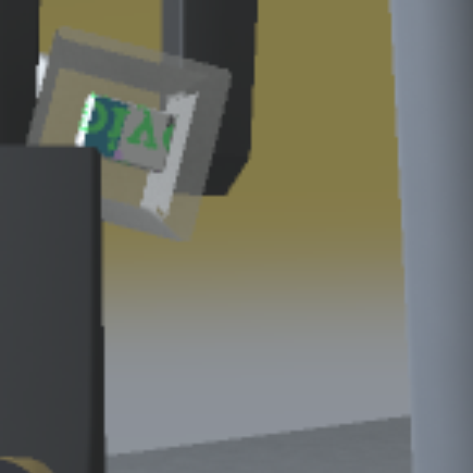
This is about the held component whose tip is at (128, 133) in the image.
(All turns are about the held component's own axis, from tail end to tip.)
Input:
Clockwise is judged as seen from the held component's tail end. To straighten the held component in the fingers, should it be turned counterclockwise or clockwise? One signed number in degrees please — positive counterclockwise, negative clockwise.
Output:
-12.0
